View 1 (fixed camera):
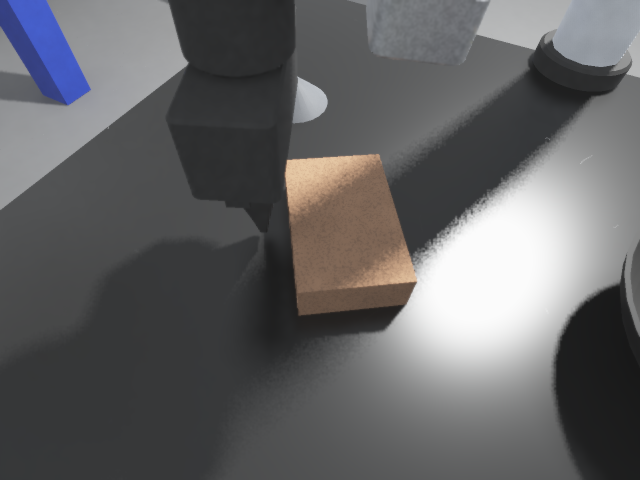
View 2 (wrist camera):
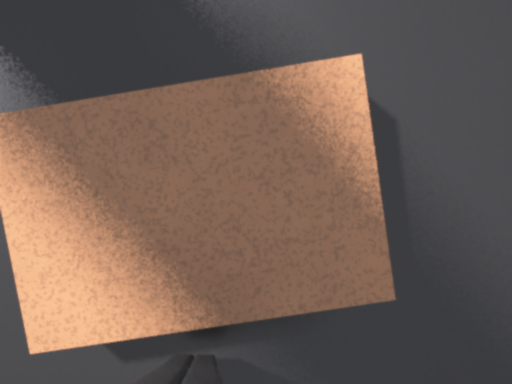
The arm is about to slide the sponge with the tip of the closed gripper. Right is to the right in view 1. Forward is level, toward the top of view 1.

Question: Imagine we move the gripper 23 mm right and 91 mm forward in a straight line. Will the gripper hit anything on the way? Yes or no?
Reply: Yes
